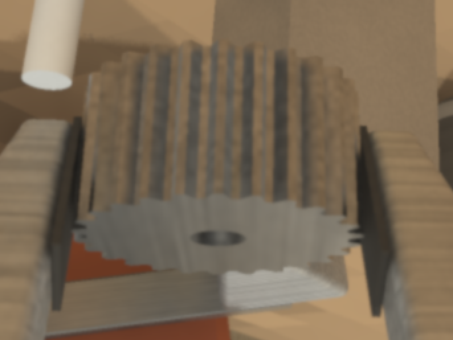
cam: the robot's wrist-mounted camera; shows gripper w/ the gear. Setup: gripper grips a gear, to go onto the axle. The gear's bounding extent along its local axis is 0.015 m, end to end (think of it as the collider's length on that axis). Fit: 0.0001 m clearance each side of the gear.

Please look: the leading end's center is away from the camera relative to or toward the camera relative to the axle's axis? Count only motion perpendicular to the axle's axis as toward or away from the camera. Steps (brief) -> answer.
Leading end at (222, 96), axle at (46, 80)
Gap along the axis ≈ 1.6 mm
Pushed straight on, it lands at (223, 81)
Its miss has a component of 16.2 px toward the camera
Scale that way ≈ 3.46 px/mm
Offset = 16.2 / 3.46 = 4.7 mm
=> Toward

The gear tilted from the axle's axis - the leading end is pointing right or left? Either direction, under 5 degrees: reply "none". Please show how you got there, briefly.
Leading end at (222, 96)
10 mm back along its center line: (219, 187)
If it were straight, that would be at (215, 188)
The difference has a component of 4.1 px right
At about 9.71 px/mm, that's 4.1 / 9.71 = 0.4 mm
Its rear end leans asin(0.4 / 10) = 2° that way, so its leading end points left
=> none

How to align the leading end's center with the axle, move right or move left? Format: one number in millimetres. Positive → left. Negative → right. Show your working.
Leading end at (222, 96), axle at (46, 80)
Gap along the axis ≈ 1.6 mm
Pushed straight on, it lands at (223, 81)
Its miss has a component of 175.9 px right
Scale that way ≈ 9.23 px/mm
Offset = 175.9 / 9.23 = 19.1 mm
=> 19.1

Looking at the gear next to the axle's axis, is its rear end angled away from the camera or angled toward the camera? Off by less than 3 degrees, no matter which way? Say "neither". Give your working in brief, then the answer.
If it were straight, the gear would be seen about 69° from end-on
It's seen about 68° from end-on
Its rear end leans 69 - 68 = 1° toward the camera, so its leading end points away from the camera
=> neither

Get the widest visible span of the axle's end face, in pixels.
50 px

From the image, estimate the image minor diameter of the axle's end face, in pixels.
18 px

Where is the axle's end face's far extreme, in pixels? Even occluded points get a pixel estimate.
(47, 89)

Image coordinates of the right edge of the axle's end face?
(71, 82)

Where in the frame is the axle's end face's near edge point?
(46, 70)

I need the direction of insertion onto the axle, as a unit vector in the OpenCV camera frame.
[0.05, -0.85, 0.53]

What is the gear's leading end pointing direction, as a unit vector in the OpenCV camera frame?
[0.00, -0.84, 0.54]

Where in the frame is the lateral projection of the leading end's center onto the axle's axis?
(44, 94)
